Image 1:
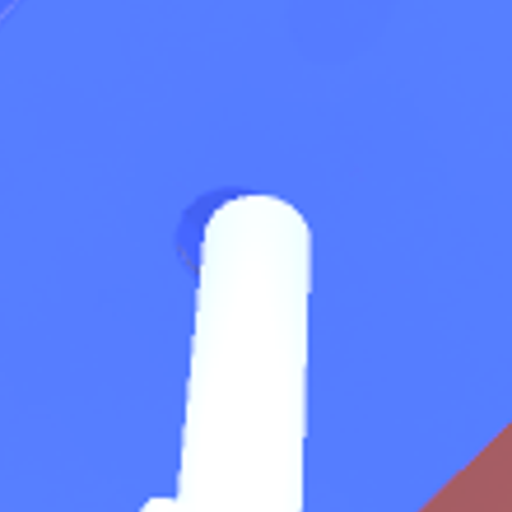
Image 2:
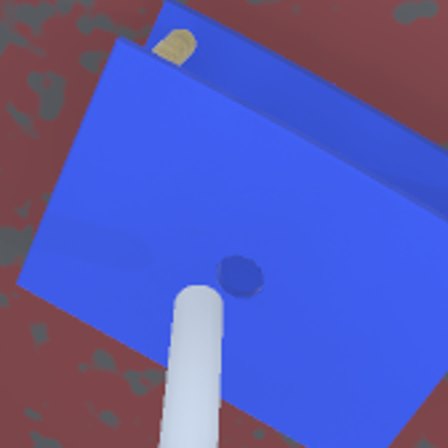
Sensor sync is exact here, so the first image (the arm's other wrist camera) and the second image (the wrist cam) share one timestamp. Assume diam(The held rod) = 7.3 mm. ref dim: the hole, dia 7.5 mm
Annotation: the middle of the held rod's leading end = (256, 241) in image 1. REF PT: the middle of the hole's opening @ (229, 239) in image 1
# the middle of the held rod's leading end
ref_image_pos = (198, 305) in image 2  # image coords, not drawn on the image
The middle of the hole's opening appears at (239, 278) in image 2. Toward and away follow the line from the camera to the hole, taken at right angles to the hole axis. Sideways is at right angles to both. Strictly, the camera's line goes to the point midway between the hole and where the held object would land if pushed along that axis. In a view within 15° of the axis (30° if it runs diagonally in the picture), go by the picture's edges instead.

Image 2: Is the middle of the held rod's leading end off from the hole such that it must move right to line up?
Yes
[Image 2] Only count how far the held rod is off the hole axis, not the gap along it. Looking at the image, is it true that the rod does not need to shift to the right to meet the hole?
No
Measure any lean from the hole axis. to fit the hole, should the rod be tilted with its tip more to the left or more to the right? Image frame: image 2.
right
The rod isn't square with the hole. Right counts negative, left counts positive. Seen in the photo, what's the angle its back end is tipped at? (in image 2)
-13.0°
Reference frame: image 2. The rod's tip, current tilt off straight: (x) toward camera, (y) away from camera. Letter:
y
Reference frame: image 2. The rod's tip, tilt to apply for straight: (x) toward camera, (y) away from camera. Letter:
x
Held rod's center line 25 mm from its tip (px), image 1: (242, 460)
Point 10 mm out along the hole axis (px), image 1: (235, 284)
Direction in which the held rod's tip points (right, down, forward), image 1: [0.11, -0.61, 0.79]
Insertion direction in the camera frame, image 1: [0.03, -0.41, 0.91]
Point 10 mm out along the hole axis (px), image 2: (223, 309)
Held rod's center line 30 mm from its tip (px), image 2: (189, 429)
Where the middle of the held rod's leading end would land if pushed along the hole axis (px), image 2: (217, 272)
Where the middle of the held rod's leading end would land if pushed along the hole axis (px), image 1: (249, 195)
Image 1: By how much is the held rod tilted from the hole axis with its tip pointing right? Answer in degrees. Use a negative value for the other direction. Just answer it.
6.4
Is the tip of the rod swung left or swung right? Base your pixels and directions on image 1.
It's swung right.
